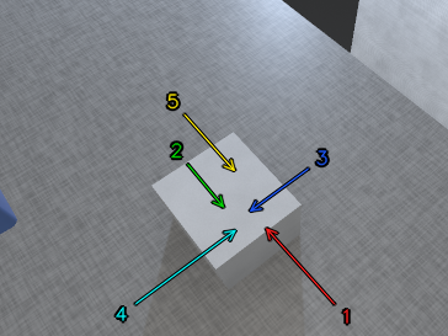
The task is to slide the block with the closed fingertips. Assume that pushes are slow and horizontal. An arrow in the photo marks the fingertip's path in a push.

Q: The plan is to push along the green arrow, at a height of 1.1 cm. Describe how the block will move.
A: It slides along with almost no turn.
